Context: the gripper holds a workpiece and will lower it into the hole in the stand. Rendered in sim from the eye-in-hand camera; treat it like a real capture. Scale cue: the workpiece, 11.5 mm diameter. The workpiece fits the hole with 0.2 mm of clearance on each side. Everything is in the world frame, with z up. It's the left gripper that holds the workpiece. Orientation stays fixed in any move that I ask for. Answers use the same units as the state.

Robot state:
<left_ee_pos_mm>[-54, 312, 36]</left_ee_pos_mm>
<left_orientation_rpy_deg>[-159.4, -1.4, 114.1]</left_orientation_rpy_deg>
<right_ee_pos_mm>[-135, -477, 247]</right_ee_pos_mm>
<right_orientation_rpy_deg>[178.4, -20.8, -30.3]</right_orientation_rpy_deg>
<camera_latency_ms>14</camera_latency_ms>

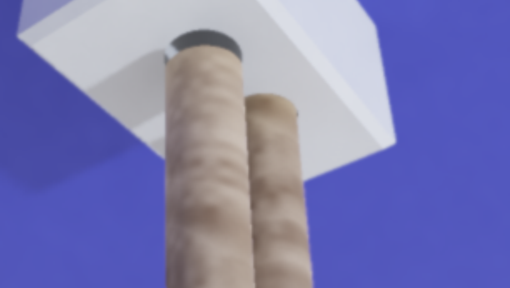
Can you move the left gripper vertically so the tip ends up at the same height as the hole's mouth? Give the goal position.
[-54, 312, 33]
